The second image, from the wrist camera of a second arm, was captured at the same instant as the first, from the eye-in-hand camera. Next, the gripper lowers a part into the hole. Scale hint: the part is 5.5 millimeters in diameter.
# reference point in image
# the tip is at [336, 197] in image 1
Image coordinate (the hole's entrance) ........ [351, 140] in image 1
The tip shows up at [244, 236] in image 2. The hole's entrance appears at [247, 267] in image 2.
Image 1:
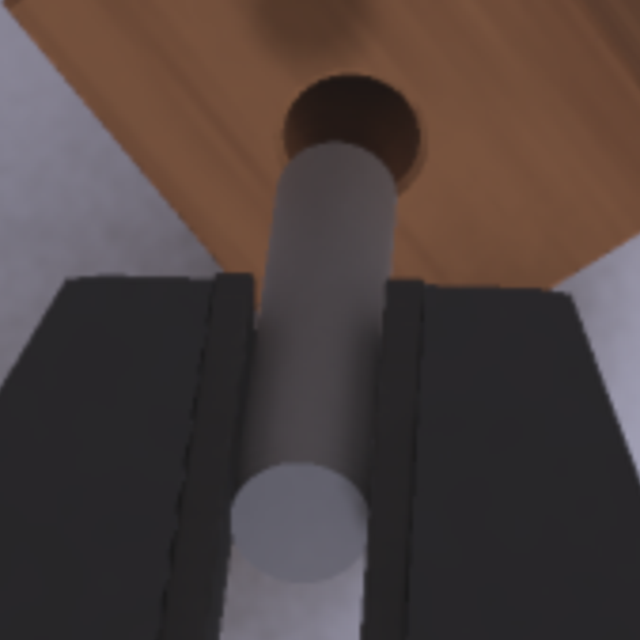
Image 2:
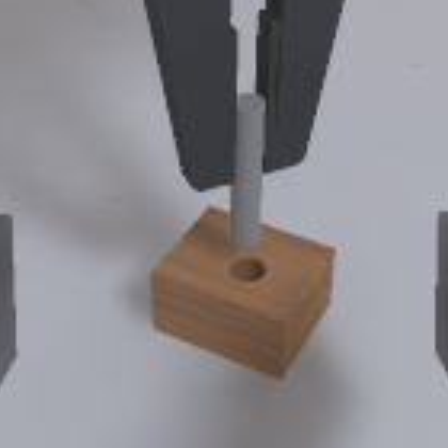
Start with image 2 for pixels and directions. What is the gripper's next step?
Move the part 0.6 mm to the right. Then slide it straight in.
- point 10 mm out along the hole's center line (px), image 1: [341, 236]
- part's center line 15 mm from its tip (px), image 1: [318, 356]
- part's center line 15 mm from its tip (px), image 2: [246, 168]
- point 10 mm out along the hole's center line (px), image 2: [248, 225]
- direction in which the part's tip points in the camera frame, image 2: [-0.02, 0.81, 0.59]
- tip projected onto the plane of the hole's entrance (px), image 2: [243, 266]
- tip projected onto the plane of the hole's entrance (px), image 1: [343, 128]
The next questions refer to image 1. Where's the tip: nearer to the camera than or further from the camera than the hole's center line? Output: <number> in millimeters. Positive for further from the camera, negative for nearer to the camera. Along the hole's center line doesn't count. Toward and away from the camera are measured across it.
-0.6
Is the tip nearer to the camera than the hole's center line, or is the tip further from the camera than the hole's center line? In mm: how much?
0.6 mm nearer
